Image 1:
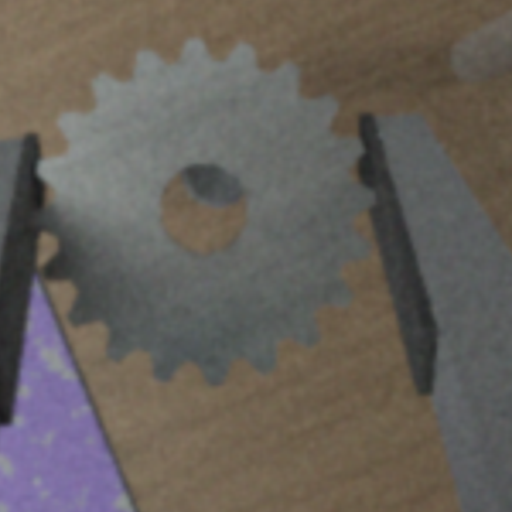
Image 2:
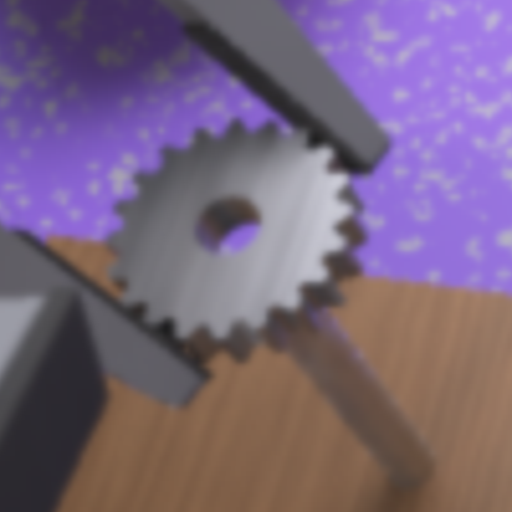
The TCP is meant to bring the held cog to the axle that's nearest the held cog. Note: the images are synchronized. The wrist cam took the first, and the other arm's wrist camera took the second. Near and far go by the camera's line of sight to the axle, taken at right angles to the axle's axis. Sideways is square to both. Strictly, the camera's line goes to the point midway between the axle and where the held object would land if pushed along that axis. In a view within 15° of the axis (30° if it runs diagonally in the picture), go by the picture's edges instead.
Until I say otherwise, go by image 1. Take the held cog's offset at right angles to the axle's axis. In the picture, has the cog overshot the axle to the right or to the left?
It has overshot to the left.

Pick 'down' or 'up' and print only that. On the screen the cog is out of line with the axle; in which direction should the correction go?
up

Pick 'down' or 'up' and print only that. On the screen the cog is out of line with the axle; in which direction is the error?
down
